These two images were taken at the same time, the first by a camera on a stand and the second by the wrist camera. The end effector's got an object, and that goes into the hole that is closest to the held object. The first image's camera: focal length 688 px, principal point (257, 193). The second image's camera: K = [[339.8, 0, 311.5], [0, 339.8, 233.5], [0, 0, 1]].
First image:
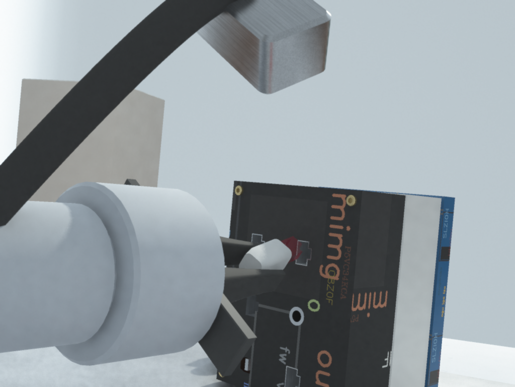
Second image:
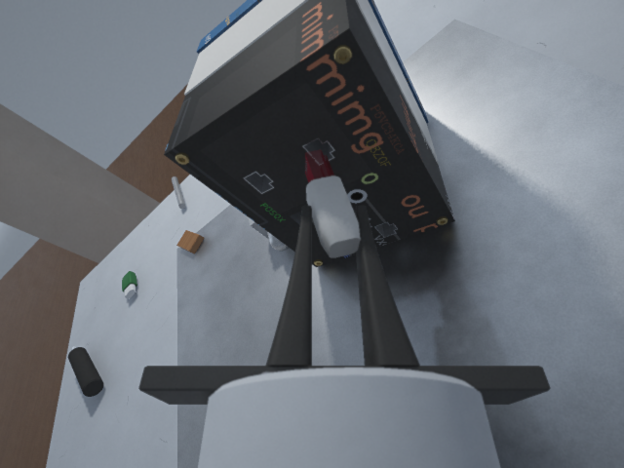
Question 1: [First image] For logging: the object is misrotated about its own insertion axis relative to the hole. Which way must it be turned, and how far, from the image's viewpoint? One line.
counterclockwise 34.1 degrees
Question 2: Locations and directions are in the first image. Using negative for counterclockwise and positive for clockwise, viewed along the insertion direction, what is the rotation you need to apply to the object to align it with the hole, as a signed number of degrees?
-34.1°
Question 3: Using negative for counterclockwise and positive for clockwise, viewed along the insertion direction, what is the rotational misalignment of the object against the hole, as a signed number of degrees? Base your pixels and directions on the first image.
+34.1°
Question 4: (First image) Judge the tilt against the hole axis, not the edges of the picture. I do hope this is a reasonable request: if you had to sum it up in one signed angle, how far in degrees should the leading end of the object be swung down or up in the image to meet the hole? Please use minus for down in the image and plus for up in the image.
-12.0°
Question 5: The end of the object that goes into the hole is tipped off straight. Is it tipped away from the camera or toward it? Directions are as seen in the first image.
away
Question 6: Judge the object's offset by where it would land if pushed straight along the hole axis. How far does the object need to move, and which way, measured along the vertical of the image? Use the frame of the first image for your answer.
2.4 mm toward the bottom
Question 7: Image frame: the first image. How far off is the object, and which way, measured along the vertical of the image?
2.4 mm toward the top
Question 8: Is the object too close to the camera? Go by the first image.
No.
